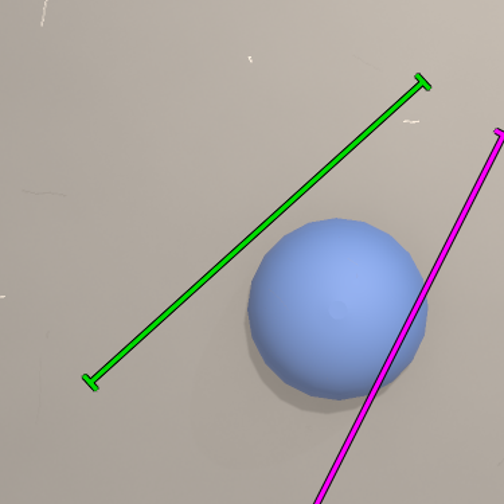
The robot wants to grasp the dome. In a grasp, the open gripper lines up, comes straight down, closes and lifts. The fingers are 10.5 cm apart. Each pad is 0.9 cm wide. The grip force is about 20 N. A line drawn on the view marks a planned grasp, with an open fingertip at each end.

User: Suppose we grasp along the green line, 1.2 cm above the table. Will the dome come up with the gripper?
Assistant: No
